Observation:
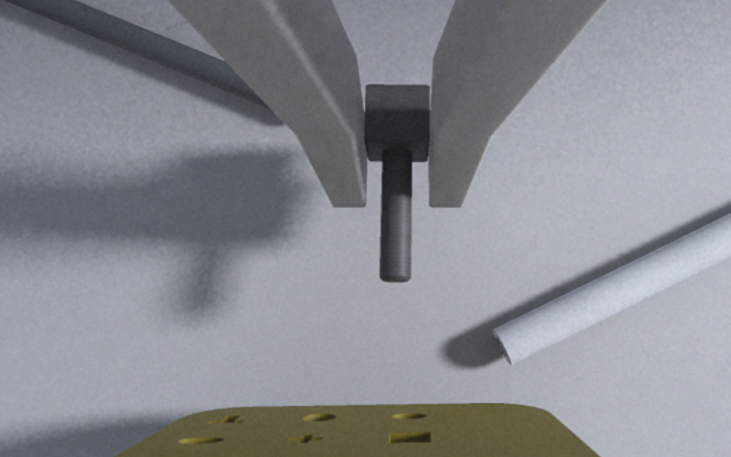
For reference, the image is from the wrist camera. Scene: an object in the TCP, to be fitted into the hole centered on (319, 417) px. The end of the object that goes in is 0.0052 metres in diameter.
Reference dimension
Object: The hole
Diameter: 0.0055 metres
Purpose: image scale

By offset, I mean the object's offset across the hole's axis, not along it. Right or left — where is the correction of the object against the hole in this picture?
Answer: Left
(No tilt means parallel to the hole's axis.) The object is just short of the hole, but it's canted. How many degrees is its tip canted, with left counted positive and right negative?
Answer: +2°
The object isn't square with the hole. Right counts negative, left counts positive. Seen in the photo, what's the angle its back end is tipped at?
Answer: -2°
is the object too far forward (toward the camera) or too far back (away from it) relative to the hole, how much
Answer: too far forward, 2.3 mm
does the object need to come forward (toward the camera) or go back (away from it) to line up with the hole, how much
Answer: back, 2.3 mm
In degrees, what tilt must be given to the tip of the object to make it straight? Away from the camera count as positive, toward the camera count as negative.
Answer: +7°
